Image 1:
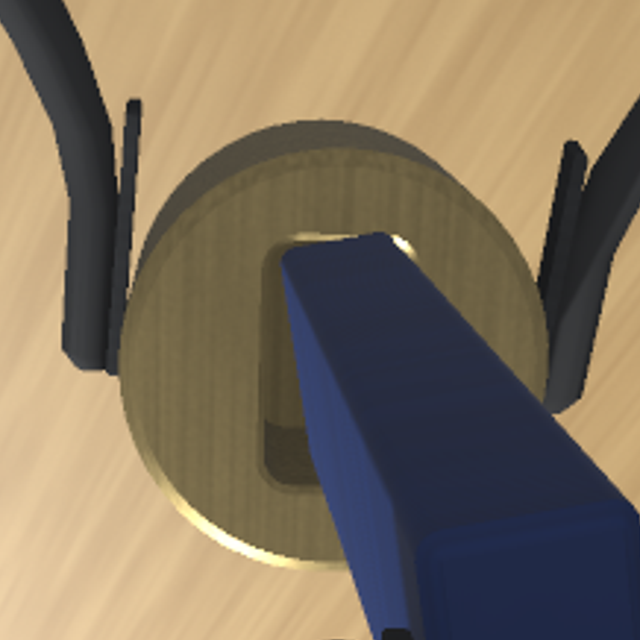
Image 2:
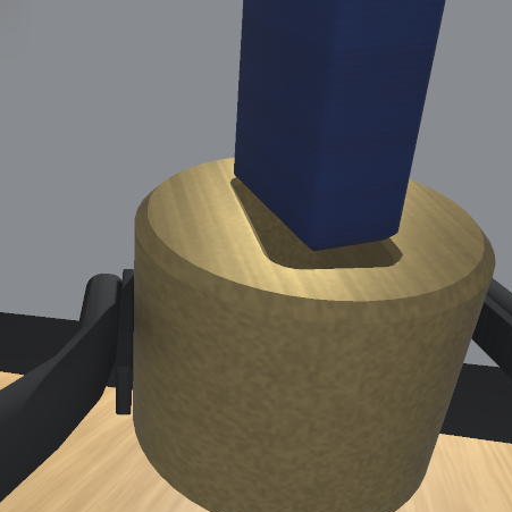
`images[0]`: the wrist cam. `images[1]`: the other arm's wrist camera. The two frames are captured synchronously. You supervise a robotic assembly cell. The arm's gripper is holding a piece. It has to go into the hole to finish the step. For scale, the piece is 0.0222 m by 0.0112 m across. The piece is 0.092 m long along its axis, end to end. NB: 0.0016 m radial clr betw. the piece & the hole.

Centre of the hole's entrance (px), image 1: (336, 368)
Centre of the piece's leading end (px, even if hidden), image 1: (350, 348)
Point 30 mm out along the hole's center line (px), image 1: (360, 445)
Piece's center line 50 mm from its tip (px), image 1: (426, 491)
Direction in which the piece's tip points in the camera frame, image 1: [-0.02, -0.36, 0.93]
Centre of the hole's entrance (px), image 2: (307, 214)
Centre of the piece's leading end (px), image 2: (307, 208)
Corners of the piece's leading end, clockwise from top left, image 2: (241, 181), (302, 173), (386, 239), (313, 251)
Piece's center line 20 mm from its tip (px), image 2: (328, 34)
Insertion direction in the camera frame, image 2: [-0.02, 0.85, 0.53]
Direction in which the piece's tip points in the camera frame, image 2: [0.02, 0.85, 0.53]
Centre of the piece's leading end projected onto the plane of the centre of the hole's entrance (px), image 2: (304, 223)
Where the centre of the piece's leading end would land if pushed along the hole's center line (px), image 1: (348, 344)
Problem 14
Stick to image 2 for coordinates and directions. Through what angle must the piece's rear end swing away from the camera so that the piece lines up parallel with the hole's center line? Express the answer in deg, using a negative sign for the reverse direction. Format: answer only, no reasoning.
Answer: 0.8
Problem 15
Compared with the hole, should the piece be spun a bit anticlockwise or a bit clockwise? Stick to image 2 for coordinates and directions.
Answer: clockwise
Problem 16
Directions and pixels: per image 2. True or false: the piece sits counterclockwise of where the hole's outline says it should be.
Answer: True.
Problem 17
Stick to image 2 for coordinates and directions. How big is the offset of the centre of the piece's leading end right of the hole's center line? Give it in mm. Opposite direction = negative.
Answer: 0
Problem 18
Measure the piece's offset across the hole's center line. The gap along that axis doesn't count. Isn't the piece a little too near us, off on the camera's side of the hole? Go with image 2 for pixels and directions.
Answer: Yes
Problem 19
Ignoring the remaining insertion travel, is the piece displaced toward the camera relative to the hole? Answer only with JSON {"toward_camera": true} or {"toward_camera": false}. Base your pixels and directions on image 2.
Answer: {"toward_camera": true}
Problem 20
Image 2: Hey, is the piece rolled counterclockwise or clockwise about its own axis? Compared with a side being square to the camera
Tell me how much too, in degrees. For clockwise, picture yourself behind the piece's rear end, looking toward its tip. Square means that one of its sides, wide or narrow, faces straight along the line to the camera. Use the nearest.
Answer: Counterclockwise, 30.0°
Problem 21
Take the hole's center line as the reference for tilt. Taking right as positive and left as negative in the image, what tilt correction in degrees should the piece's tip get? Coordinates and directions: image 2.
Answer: -1.9°
